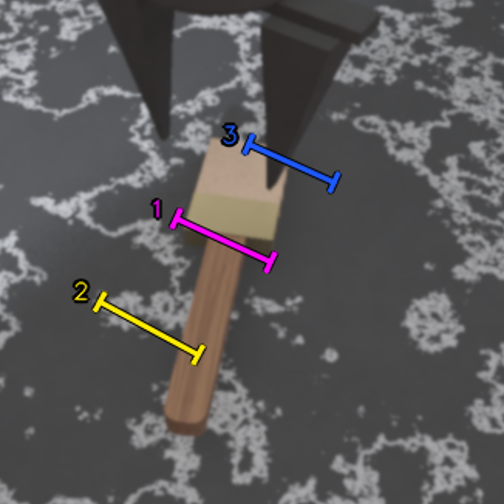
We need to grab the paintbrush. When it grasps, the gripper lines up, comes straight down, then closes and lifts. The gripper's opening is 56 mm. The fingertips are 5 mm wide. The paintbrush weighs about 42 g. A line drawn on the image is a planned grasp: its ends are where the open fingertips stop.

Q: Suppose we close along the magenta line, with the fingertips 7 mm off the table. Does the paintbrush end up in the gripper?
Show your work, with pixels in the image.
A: Open fingertips: [176, 218] and [270, 262]
Way in: clear.
The fingers overlap it by 6 mm from their tips.
Width at the pads: 35 mm
Once gripped, the pads press on it about 20° from head-on.
Weight: about 42 g
Center of mass: [227, 242], 5 mm horizontally from the middle of where it's gripped
The pads can hold that.
Answer: Yes
